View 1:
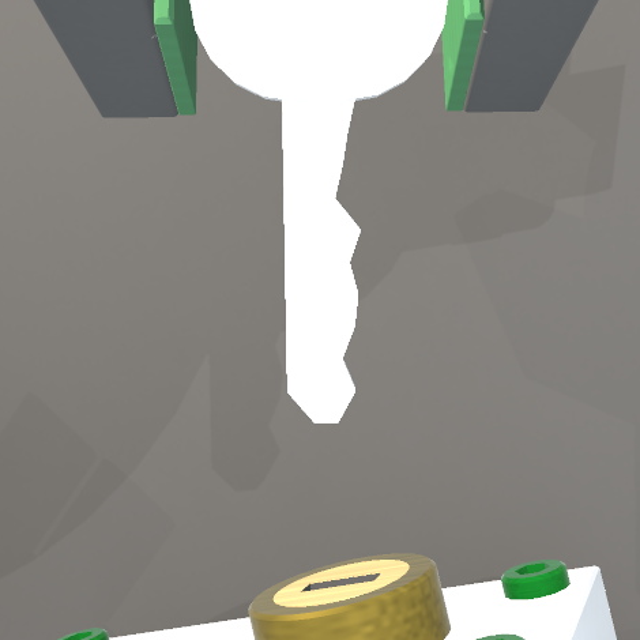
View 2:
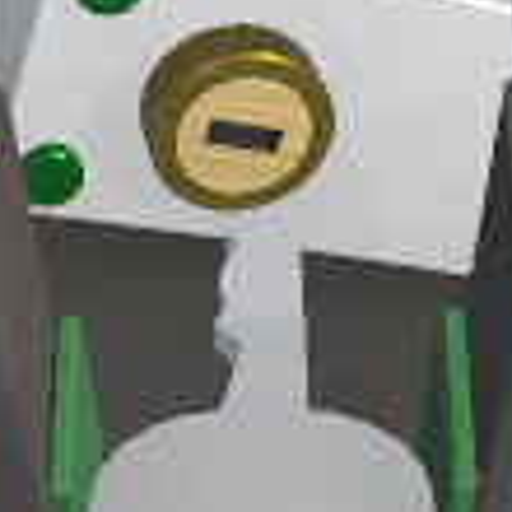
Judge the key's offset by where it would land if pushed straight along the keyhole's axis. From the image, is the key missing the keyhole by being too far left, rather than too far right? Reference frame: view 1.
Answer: No

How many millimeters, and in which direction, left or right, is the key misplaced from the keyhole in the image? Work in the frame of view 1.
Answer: 2 mm, right

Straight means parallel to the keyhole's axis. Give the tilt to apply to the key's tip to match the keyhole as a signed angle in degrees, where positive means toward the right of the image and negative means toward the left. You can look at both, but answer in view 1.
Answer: +12°

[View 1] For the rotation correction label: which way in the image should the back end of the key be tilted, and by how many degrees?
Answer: Left, 12°

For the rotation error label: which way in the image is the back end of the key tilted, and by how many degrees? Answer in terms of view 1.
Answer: Right, 12°

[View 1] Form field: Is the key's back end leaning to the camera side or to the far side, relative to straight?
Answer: The back end leans 5° to the camera side.
